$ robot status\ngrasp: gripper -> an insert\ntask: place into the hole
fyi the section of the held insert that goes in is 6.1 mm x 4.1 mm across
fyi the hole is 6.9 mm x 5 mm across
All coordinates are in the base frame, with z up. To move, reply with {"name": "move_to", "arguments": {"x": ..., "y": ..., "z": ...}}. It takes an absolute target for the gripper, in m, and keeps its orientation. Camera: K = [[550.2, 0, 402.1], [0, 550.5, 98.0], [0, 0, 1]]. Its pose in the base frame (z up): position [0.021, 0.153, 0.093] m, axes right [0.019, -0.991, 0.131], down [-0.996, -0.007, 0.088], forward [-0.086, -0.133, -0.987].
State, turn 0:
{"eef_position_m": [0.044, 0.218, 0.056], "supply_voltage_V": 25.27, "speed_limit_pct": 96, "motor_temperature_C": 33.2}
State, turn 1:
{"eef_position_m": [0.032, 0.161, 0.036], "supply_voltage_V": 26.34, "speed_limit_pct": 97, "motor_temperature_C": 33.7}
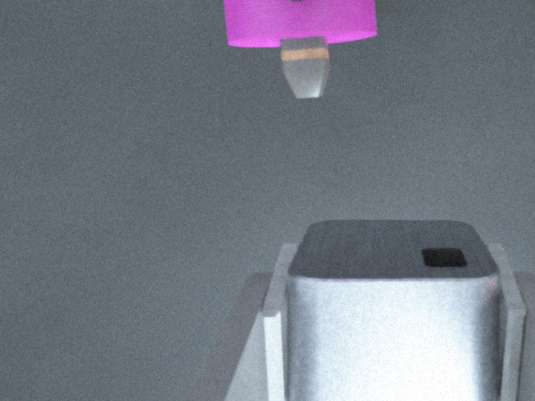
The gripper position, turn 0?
[0.044, 0.218, 0.056]

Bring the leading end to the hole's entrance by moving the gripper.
{"name": "move_to", "arguments": {"x": 0.011, "y": 0.145, "z": 0.026}}
